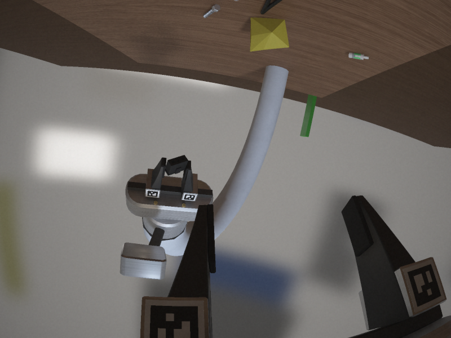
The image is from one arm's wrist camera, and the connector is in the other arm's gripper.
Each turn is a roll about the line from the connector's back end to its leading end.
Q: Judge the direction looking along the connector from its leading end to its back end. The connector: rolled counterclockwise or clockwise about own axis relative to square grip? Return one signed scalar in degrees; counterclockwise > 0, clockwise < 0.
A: 32

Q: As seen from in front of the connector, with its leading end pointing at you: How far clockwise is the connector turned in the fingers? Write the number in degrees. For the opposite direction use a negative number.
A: -32

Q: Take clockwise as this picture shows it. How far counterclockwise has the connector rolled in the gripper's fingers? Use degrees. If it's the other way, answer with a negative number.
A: 32
